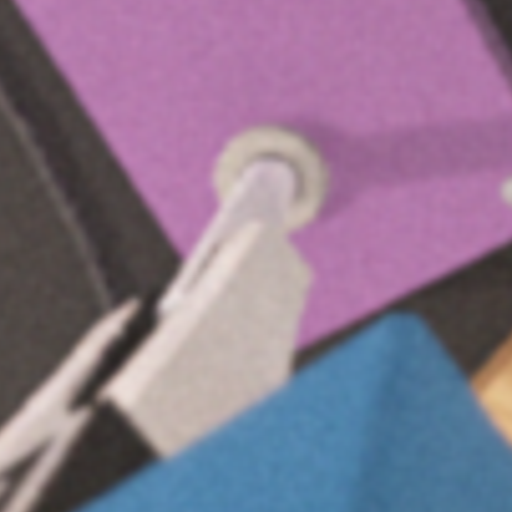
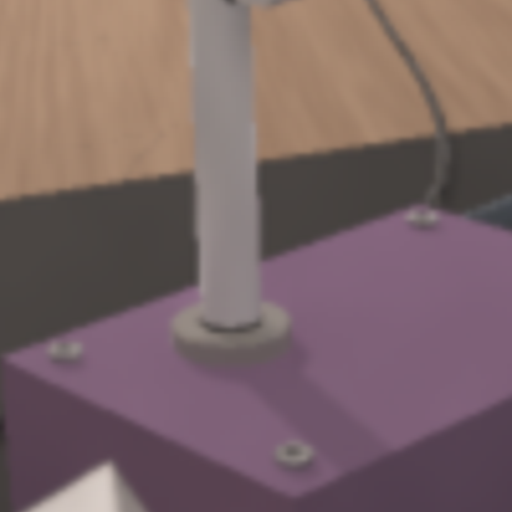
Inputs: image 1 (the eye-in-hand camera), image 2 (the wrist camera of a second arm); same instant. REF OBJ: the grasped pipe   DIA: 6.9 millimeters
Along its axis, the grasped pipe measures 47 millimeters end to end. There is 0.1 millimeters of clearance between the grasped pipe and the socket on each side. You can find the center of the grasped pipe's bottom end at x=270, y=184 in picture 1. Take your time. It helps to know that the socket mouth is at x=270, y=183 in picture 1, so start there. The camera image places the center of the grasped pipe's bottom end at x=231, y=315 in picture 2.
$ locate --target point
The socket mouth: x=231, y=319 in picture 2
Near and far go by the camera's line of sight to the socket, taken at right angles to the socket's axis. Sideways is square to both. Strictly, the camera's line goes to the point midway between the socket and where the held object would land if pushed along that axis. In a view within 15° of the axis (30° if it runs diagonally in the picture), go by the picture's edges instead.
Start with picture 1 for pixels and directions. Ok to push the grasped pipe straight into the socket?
Yes. It's lined up and straight, so guide it straight in.
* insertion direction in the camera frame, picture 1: [-0.02, -0.29, 0.96]
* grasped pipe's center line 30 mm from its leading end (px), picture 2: x=221, y=68
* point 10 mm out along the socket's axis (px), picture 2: x=228, y=240
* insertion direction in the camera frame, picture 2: [0.06, 0.94, 0.33]
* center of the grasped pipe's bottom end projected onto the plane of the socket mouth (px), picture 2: x=231, y=320
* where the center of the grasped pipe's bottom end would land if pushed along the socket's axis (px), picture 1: x=271, y=183
